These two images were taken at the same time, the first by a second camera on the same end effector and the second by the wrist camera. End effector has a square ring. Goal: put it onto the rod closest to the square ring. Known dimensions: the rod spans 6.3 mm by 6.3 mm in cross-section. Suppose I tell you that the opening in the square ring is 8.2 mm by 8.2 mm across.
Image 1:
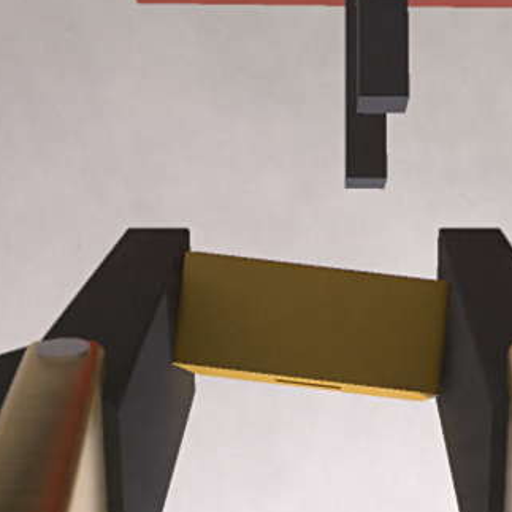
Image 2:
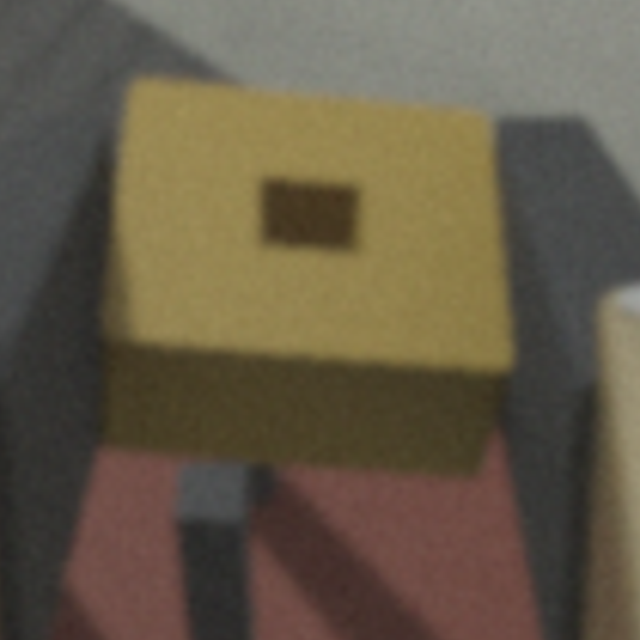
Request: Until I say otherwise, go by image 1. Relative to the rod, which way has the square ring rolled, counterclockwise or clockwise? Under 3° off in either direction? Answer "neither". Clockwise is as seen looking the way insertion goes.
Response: neither
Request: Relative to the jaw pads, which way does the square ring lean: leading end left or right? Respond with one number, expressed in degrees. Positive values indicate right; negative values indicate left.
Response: 7
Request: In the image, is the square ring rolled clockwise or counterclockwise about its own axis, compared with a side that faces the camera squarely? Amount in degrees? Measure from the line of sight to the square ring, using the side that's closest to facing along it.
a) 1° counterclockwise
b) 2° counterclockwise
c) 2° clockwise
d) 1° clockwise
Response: b
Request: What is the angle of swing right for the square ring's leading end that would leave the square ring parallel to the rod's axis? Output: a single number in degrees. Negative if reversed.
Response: -7
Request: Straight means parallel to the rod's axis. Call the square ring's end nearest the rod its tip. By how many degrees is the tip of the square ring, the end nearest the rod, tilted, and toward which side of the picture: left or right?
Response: 7° to the right
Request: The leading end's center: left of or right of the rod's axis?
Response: left
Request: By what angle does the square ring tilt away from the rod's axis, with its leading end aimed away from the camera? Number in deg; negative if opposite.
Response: -4
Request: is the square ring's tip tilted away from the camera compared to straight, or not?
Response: no
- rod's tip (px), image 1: (382,105)
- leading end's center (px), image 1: (320,281)
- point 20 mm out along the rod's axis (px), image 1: (383,257)
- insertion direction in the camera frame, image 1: [0.00, -0.98, 0.19]
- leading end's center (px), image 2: (293,329)
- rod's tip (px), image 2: (210,491)
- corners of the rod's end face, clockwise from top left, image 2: (178,462), (246,464), (242,520), (173,518)
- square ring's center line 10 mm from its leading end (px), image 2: (306,241)
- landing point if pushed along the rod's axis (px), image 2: (296,490)
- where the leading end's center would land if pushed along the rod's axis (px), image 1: (320,105)
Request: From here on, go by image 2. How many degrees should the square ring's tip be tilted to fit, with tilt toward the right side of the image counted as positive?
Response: 7°
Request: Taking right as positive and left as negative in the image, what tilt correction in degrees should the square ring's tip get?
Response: 7°
